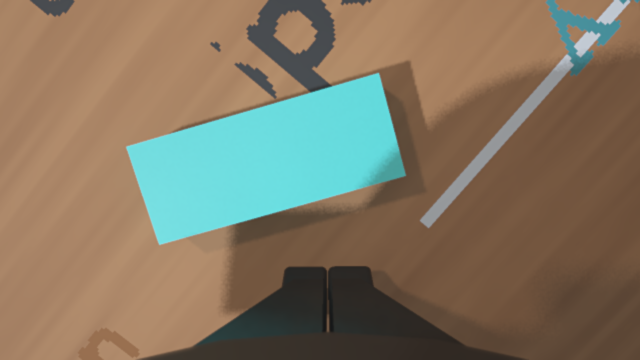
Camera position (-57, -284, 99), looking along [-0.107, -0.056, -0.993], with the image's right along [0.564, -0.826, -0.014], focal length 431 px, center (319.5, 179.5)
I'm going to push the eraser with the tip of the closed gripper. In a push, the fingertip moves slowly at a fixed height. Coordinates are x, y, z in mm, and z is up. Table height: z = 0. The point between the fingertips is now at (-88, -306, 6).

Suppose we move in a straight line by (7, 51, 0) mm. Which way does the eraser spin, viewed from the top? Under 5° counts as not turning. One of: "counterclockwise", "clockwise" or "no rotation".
clockwise

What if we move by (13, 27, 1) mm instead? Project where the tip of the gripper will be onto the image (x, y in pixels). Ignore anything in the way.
(259, 181)
